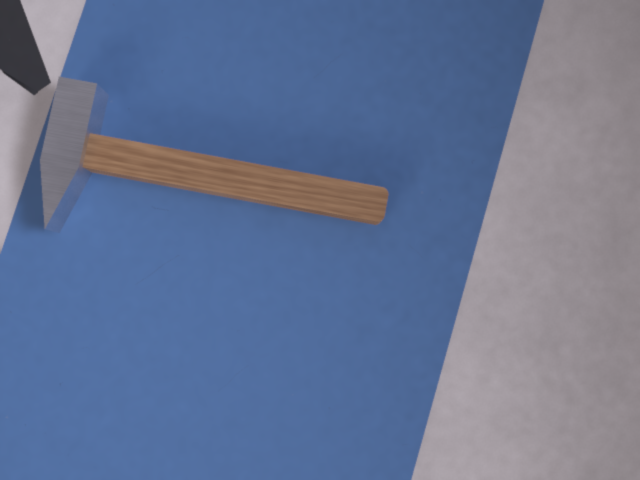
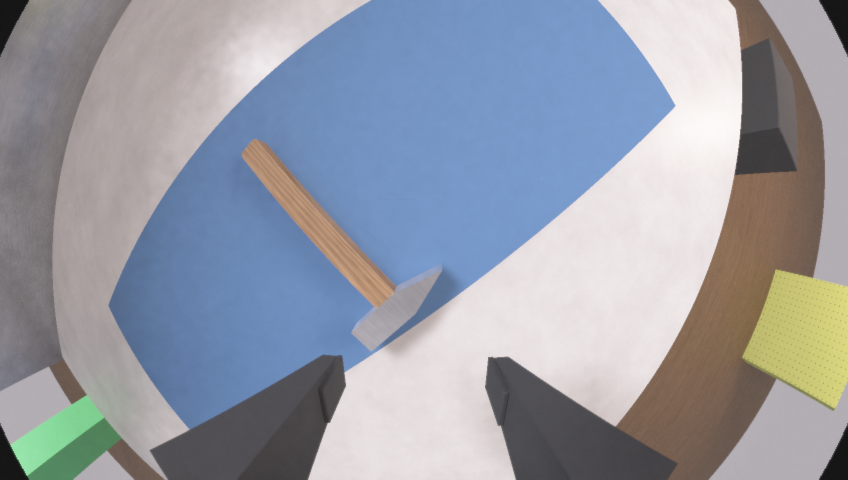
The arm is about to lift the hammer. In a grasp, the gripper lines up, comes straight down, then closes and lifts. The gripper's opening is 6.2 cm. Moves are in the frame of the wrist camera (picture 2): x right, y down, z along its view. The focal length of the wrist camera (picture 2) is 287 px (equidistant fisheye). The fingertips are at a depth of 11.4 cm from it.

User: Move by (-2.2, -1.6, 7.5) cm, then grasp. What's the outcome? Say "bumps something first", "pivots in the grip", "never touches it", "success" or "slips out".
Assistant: never touches it
